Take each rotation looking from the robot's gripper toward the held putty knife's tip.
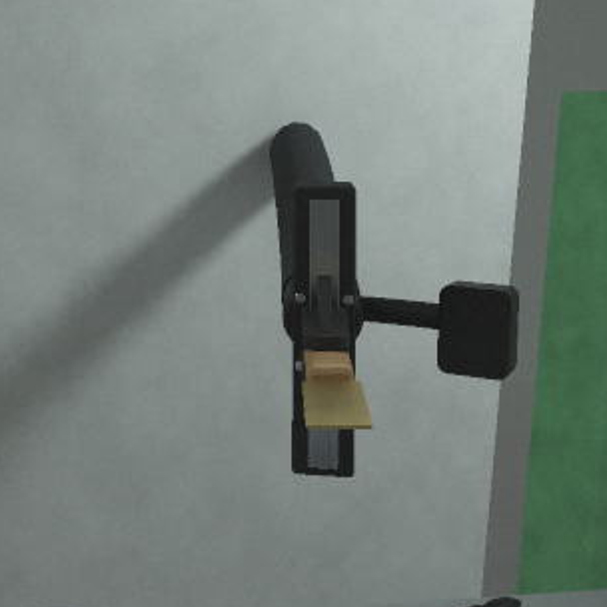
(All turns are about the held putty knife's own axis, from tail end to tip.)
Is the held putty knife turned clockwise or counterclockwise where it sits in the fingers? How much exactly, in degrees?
Clockwise, 3°

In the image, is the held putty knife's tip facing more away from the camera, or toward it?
Toward
